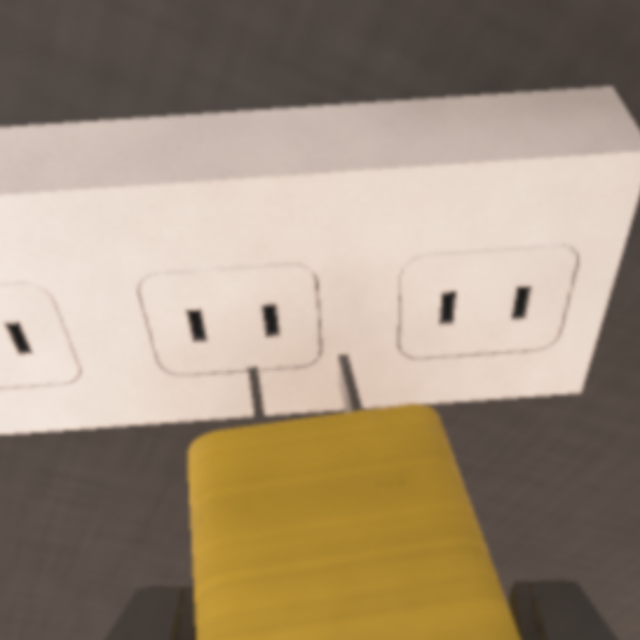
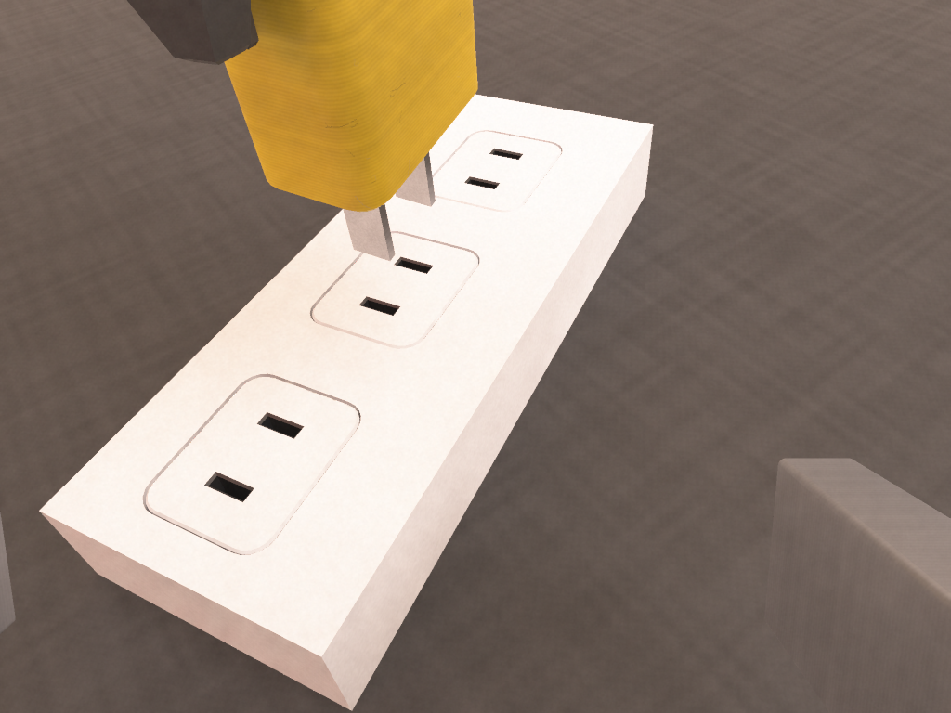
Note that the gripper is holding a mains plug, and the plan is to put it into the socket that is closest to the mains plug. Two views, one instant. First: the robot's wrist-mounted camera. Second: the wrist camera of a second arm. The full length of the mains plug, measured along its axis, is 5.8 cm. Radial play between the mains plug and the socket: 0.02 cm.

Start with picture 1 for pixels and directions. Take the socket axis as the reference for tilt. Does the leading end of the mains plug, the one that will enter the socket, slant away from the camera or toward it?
away
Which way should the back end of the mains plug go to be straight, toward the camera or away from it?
Away from the camera, by 4°.
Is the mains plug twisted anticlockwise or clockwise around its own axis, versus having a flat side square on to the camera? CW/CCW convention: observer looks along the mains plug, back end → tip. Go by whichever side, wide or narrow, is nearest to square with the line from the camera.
clockwise
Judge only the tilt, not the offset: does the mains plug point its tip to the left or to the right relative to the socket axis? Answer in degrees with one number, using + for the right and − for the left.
-5
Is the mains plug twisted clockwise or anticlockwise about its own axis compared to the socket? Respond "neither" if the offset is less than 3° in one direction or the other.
neither
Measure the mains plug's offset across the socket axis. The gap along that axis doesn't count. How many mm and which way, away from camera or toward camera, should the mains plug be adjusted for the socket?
11.3 mm away from the camera.
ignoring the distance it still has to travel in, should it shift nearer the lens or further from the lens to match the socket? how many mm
further from the lens, 11.3 mm
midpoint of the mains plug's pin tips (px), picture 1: (299, 375)
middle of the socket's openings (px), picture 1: (234, 323)
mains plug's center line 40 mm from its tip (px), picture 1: (348, 619)
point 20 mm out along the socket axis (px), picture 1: (232, 409)
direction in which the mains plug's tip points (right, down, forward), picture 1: [-0.16, -0.71, 0.69]
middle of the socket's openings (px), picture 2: (397, 284)
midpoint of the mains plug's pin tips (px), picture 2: (395, 226)
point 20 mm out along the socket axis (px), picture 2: (379, 195)
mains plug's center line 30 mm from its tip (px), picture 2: (359, 40)
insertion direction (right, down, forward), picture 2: [0.07, 0.69, 0.72]
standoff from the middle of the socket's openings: 23.9 mm
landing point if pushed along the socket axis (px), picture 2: (415, 337)
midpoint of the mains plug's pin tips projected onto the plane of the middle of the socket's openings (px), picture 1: (293, 270)
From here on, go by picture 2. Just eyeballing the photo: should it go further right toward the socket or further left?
It should go further left.
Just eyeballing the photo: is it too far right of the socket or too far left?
It's too far right.
